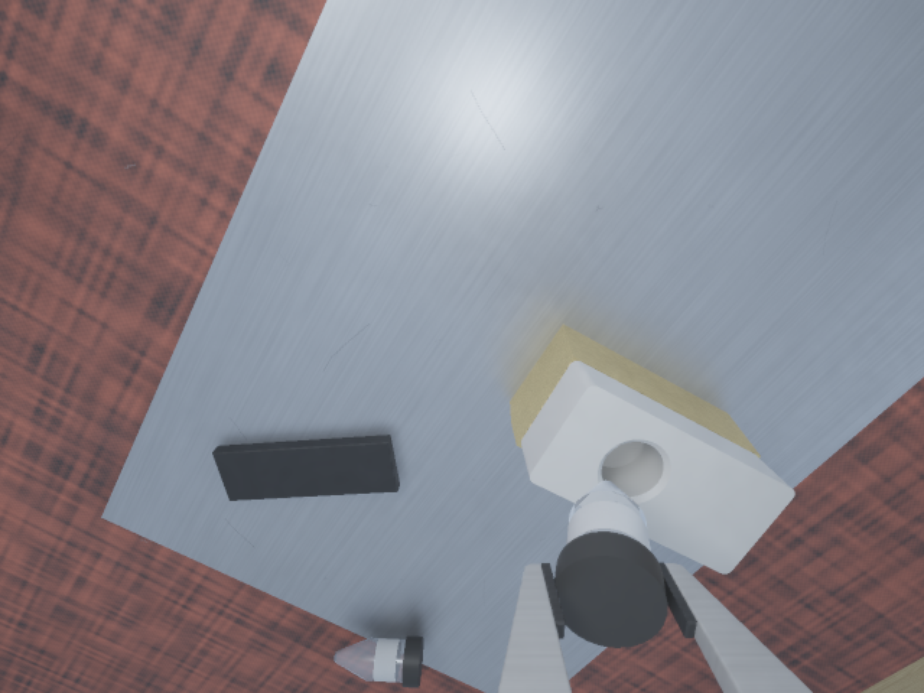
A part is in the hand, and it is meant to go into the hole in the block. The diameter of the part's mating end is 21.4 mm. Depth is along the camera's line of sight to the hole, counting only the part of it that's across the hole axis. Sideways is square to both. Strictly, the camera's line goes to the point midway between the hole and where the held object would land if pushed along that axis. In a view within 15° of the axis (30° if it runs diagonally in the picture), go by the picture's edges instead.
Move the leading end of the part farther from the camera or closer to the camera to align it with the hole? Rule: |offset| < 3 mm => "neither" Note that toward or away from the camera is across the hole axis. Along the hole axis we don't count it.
Farther
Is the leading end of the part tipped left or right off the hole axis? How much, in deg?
12.6 degrees right
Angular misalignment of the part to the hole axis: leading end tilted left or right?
Right
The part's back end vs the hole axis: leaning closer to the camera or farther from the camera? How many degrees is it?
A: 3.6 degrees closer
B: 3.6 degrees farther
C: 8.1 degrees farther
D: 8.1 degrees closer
D
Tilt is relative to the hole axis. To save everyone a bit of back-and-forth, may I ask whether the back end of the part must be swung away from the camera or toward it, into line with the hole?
Away
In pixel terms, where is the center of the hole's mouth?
(634, 472)
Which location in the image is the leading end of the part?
(606, 487)
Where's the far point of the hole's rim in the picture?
(647, 496)
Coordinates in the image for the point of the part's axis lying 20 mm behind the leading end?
(607, 525)
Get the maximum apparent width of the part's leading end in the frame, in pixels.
17
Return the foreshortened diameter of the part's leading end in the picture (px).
15
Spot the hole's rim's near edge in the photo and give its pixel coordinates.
(621, 448)
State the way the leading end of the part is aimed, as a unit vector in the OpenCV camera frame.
[0.24, -0.29, 0.93]
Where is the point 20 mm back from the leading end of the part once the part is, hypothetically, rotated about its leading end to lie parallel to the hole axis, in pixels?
(625, 527)
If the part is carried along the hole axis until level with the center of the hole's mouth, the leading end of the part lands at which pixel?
(593, 461)
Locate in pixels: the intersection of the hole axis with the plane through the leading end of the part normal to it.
(650, 499)
